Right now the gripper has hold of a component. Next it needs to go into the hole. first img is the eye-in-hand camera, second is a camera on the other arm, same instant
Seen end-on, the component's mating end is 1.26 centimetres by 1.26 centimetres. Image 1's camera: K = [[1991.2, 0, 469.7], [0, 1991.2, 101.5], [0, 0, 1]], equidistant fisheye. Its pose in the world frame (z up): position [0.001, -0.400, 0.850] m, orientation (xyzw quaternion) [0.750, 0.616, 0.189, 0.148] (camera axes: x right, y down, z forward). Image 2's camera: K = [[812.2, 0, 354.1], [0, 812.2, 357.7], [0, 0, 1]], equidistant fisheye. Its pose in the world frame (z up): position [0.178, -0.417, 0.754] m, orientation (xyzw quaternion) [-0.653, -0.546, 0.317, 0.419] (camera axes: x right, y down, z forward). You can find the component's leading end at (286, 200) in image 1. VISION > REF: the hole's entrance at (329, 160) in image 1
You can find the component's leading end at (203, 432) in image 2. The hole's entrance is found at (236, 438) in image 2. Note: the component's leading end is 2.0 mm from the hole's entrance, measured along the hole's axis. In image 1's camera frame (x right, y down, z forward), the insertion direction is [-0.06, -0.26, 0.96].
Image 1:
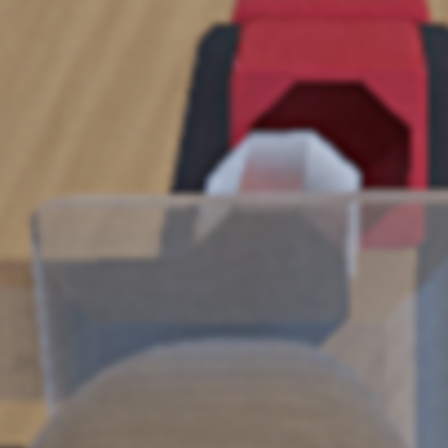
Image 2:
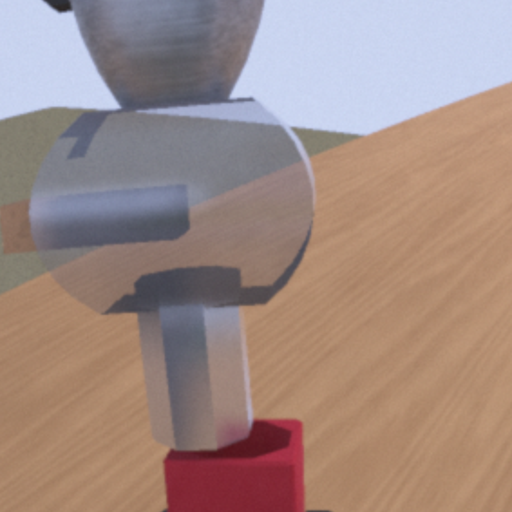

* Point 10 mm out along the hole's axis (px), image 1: (328, 194)
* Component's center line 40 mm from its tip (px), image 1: (246, 391)
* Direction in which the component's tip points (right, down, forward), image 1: [-0.02, -0.29, 0.96]
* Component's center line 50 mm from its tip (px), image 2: (171, 37)
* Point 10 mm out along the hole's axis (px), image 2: (233, 366)
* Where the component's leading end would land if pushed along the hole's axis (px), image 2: (204, 446)
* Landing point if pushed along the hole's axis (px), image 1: (286, 193)
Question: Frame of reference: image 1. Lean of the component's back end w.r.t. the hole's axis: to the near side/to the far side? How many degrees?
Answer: Far side, 2°
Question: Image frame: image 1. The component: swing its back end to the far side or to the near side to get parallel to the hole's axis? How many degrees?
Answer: Near side, 2°
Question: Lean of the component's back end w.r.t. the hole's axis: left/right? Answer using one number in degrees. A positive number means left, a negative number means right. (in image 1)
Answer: 2
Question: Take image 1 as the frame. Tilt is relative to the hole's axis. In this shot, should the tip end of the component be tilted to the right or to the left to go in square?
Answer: It should be tilted to the left.
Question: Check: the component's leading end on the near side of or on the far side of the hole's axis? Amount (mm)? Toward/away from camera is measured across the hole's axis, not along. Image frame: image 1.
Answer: Far side, 3.3 mm
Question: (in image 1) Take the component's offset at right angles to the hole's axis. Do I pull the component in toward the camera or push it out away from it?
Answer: Pull it in toward the camera, 3.3 mm.
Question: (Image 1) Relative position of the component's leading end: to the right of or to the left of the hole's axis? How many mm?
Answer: Left, 3.7 mm
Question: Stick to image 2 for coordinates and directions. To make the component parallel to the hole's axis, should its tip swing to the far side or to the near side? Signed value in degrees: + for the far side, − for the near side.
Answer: -1
